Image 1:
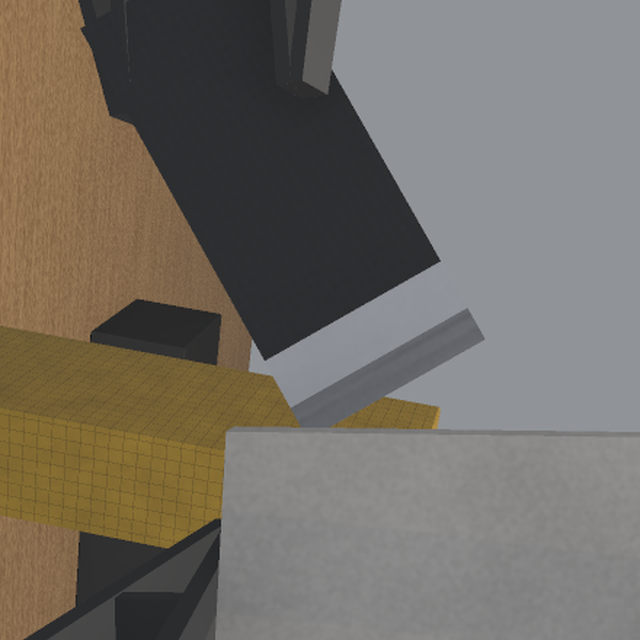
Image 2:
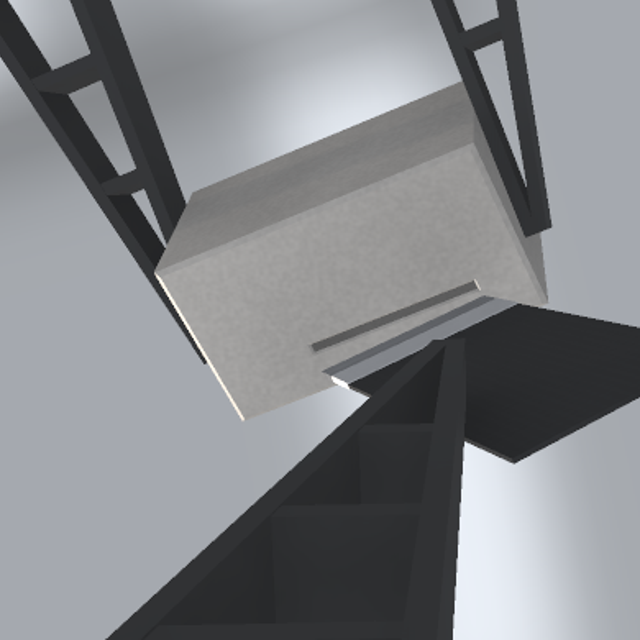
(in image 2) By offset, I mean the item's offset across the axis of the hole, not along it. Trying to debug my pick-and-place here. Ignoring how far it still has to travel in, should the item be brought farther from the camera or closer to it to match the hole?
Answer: Farther
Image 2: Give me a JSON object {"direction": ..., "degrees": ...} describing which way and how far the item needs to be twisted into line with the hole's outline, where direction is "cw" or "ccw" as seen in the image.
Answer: {"direction": "ccw", "degrees": 7}
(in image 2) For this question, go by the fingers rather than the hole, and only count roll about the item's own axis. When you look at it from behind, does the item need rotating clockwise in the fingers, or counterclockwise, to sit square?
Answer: clockwise
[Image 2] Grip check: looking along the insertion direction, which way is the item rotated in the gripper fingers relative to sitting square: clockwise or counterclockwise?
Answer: Counterclockwise
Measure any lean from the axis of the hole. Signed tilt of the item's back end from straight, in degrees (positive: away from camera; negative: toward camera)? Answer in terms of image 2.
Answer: -25°
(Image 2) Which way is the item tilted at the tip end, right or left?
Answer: Left
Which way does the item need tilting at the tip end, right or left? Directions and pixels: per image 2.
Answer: Right
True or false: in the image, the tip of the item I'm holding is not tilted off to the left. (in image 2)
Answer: False
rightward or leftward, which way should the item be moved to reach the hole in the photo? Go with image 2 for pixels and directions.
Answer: leftward
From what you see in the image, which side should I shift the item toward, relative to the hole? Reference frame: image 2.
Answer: The left
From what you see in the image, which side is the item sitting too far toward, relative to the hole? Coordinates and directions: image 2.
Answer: The right
